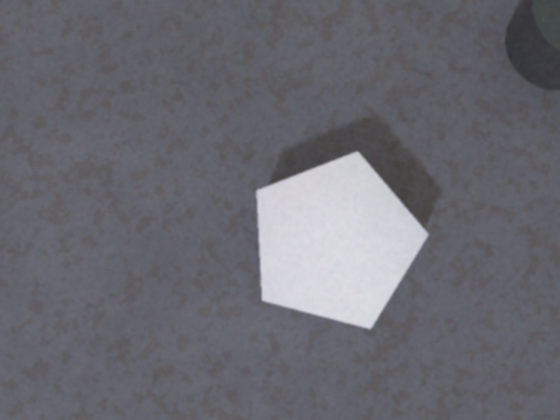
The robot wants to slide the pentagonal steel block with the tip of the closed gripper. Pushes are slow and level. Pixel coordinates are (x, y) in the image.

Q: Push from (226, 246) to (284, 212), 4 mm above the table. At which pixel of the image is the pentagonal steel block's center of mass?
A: (334, 243)

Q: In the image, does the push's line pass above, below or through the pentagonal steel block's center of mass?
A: Above it

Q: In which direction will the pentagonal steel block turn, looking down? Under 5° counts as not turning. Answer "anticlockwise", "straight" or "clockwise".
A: clockwise
